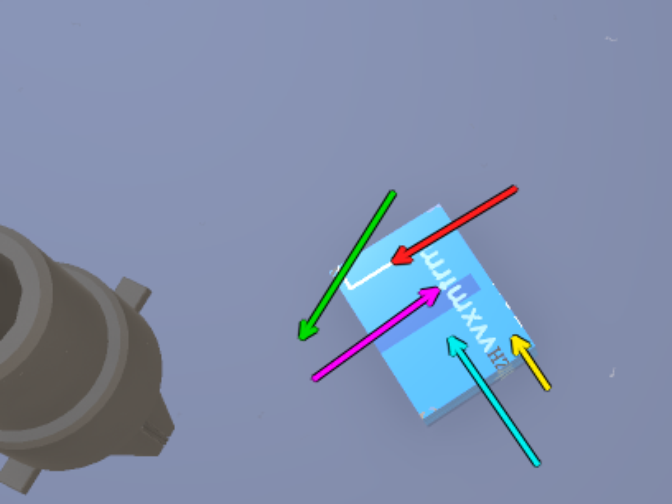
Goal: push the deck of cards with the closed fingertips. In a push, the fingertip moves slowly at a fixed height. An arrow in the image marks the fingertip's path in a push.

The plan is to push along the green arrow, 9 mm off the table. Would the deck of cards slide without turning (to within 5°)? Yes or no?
No
